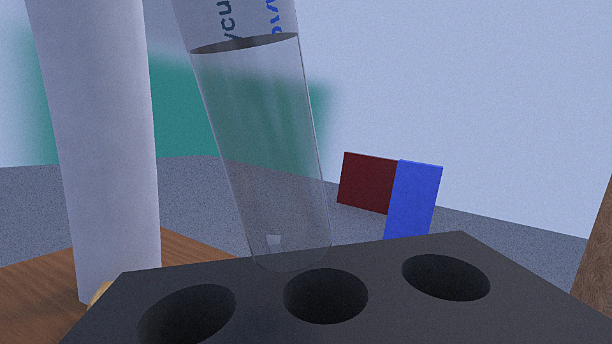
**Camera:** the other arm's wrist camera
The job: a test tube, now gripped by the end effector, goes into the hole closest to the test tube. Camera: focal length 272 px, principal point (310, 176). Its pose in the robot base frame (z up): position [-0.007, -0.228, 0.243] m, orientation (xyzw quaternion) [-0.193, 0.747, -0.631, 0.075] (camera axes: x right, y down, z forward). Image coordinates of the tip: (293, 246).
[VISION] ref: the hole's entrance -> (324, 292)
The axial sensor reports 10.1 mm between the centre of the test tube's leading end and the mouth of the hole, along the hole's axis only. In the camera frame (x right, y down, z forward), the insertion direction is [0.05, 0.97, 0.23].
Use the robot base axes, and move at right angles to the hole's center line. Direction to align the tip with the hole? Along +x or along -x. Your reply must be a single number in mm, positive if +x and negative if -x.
-6
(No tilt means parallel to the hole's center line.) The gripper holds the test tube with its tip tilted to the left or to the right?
The tip is tilted to the right.
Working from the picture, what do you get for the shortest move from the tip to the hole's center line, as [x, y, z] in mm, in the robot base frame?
[-5.8, -1.4, 1.0]
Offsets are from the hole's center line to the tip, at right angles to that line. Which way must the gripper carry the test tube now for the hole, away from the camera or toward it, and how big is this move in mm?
Toward the camera, 1 mm.
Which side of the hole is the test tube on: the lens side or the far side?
the far side
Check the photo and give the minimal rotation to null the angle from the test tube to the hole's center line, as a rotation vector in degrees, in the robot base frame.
[11, -3, -1]
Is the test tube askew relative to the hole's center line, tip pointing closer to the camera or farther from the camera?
Farther
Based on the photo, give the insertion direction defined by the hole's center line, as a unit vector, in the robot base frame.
[-0.15, -0.11, -0.98]
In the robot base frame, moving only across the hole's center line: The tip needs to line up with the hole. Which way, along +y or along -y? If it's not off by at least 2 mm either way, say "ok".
ok
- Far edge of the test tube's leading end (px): (293, 226)
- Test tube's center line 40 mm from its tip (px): (240, 23)
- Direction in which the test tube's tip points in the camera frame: [0.17, 0.91, 0.39]
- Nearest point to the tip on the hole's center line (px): (323, 247)
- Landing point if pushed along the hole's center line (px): (296, 290)
